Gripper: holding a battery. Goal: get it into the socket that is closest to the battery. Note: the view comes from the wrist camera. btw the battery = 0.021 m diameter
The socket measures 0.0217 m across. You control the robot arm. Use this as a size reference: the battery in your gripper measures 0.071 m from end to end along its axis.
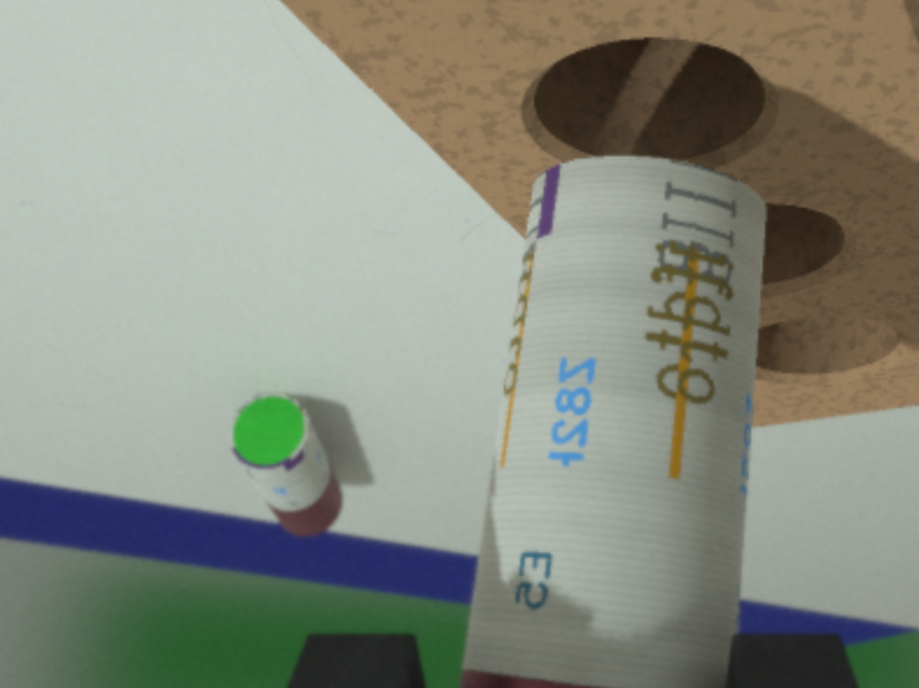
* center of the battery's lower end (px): [649, 198]
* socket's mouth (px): [649, 114]
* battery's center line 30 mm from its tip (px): [612, 545]
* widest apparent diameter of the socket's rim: 231 px
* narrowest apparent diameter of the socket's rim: 126 px
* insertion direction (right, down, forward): [0.00, -0.85, 0.53]
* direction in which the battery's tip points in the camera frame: [0.11, -0.91, 0.39]
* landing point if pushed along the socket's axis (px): [647, 115]
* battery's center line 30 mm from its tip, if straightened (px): [657, 537]
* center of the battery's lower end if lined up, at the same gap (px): [652, 197]
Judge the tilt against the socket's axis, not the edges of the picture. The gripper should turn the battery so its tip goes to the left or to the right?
So the tip goes to the left.
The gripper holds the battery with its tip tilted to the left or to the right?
The tip is tilted to the right.
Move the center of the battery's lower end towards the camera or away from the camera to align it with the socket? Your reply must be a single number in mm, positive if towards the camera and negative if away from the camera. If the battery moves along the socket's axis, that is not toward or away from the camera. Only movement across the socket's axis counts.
0
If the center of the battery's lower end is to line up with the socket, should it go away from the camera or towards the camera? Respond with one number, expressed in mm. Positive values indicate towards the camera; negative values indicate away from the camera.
0
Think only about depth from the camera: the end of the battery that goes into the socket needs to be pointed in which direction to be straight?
Away from the camera
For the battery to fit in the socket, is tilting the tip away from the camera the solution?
Yes
